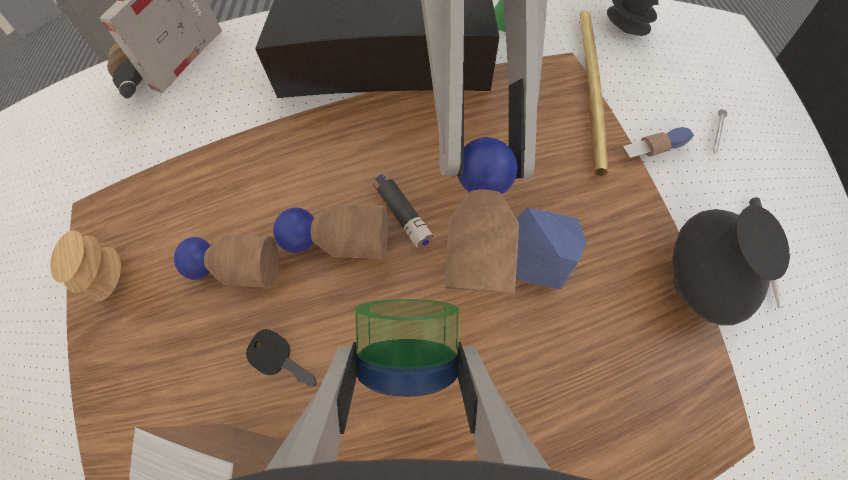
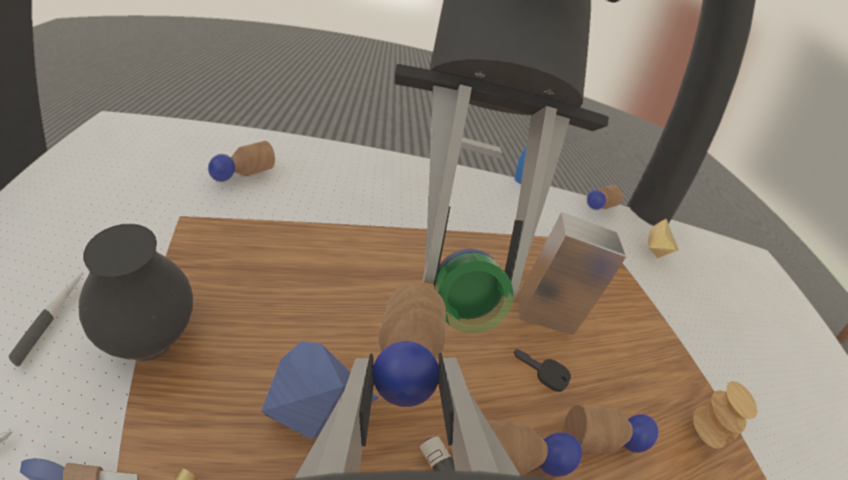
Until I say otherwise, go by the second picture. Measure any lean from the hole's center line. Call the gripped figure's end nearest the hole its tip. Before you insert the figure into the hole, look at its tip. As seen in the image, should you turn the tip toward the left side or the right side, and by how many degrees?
The left side, 8 degrees

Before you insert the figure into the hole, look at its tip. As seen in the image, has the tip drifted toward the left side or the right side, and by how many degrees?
The right side, 8 degrees

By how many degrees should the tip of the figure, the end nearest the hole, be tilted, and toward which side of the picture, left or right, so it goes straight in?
8° to the left

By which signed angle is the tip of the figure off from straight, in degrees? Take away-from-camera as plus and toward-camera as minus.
-6°

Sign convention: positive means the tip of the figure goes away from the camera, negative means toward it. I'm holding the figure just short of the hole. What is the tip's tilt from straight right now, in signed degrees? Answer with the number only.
-6

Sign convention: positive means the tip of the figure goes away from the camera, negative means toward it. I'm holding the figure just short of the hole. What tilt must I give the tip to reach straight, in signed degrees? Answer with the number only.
6

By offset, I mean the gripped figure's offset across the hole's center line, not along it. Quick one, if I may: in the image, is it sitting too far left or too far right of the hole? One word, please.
left

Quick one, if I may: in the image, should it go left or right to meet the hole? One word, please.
right

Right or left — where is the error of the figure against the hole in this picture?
Left
